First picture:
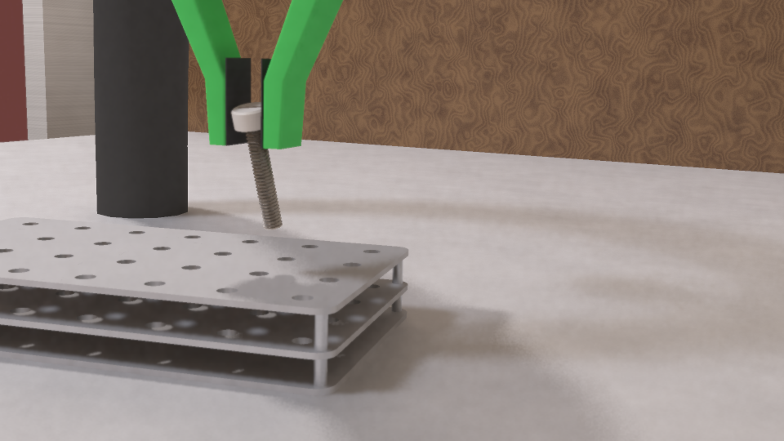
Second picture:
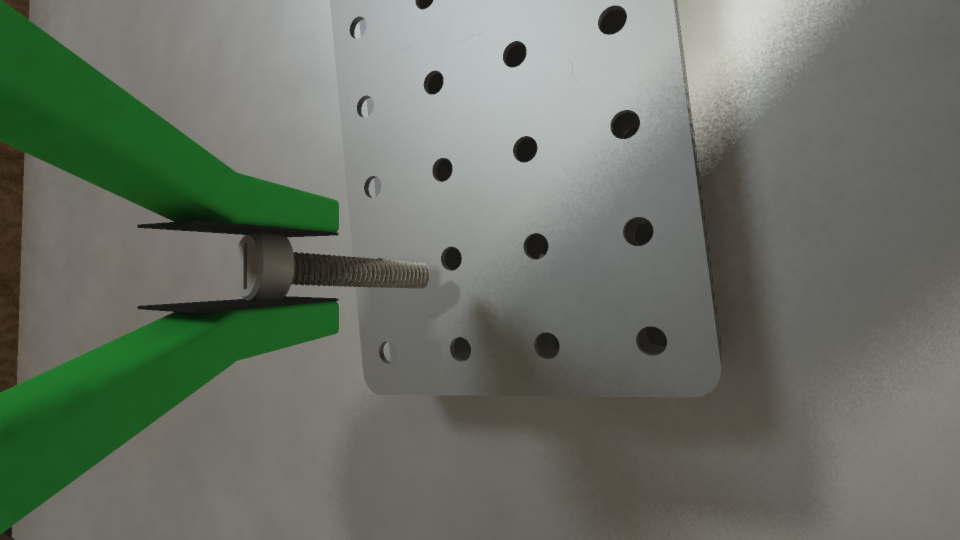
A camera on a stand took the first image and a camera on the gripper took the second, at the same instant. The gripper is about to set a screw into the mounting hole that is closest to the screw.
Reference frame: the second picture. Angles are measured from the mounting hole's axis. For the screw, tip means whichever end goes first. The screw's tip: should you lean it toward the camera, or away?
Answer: away
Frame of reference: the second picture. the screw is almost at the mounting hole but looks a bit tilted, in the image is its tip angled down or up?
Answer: its tip is angled down.
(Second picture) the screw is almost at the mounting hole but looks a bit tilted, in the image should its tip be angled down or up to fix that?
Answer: its tip should be angled up.
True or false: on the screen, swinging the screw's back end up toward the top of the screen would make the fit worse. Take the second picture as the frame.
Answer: True
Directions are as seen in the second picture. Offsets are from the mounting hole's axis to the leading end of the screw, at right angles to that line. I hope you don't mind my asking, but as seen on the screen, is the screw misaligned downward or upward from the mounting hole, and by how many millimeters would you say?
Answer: Downward, 5.4 mm
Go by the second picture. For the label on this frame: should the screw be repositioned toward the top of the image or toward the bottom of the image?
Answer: Top
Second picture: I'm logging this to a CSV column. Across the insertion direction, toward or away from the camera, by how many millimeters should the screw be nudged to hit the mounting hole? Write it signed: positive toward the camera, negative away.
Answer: -2.1
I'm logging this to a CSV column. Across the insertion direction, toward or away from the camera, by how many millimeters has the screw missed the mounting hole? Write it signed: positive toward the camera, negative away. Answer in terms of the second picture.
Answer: 2.1
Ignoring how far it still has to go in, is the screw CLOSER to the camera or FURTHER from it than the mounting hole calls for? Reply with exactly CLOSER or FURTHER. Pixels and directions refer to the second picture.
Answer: CLOSER
